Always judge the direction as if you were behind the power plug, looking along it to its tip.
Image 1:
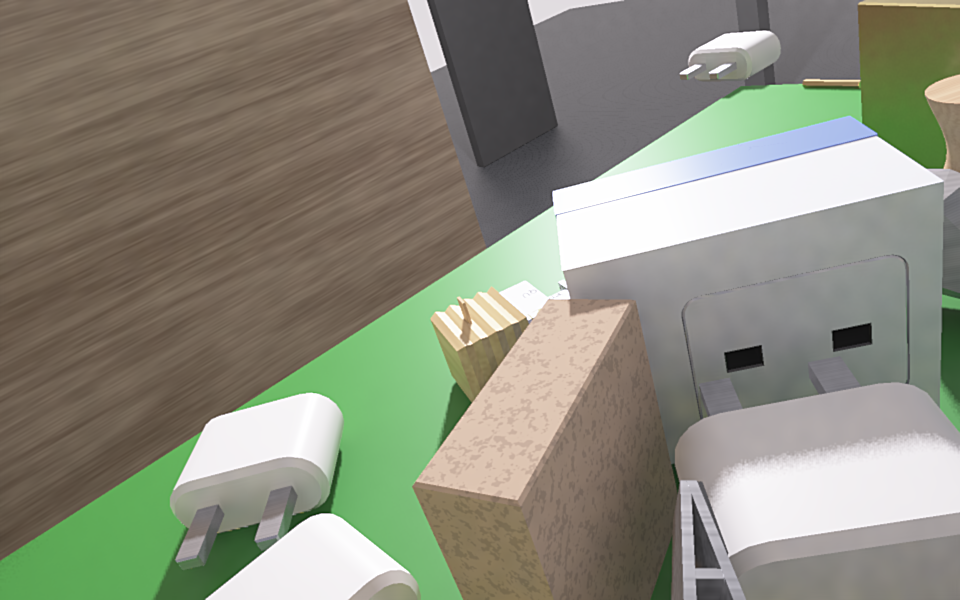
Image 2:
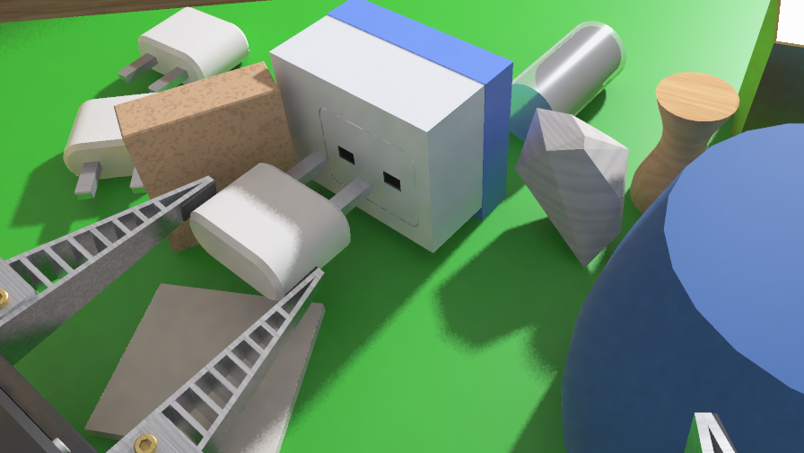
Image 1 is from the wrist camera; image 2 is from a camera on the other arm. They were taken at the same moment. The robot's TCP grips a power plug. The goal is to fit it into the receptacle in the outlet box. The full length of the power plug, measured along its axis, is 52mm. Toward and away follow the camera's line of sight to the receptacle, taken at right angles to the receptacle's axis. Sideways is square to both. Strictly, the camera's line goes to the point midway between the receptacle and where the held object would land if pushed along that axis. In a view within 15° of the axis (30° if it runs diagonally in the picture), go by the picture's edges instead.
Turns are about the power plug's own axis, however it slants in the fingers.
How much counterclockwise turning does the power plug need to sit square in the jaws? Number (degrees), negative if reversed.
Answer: -17

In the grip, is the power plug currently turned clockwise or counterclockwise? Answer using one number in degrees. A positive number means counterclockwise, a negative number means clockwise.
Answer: 17
